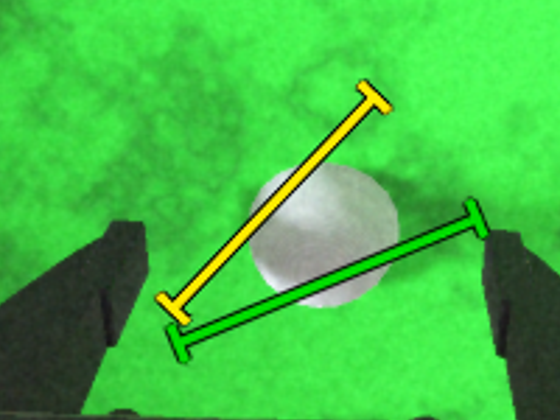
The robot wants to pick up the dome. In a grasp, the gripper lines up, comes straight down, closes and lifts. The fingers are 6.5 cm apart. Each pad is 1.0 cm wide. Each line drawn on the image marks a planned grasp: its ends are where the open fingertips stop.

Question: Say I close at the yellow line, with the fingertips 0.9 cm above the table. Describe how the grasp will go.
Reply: It slips out as the fingers close.
